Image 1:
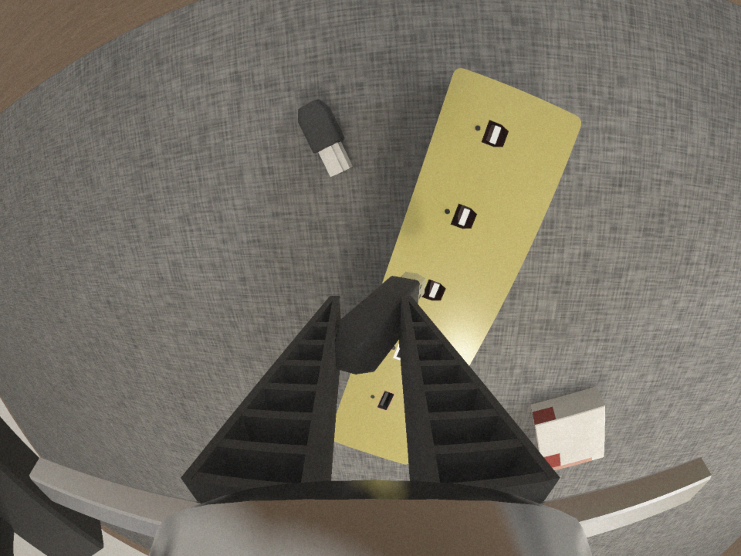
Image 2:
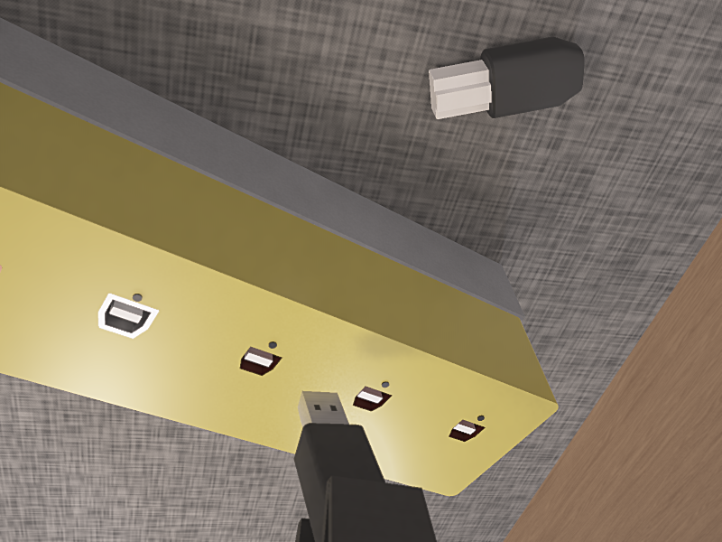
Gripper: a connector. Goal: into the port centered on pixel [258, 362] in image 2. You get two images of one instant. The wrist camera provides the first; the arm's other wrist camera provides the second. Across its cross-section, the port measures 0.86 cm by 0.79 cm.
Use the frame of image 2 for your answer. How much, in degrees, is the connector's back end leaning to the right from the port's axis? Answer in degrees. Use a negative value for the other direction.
8
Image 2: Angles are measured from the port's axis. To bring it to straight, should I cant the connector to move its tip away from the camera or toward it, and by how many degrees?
Tip toward the camera, 11°
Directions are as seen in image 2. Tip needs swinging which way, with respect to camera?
Toward the camera.
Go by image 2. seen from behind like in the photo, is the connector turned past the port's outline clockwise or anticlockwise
anticlockwise
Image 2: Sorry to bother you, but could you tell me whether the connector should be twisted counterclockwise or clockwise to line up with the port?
Clockwise
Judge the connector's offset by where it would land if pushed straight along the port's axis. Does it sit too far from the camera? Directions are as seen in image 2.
No.
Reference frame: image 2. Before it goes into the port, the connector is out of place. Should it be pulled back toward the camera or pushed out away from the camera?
Pushed out
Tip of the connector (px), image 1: [415, 283]
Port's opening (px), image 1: [434, 291]
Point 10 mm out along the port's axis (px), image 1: [433, 303]
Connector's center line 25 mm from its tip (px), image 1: [389, 311]
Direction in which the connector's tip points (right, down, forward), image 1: [0.40, -0.31, 0.86]
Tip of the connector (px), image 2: [315, 404]
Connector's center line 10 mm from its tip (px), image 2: [325, 435]
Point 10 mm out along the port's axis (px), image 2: [259, 394]
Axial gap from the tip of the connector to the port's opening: 17 mm
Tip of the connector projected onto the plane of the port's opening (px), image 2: [310, 347]
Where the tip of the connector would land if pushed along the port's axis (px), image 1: [418, 265]
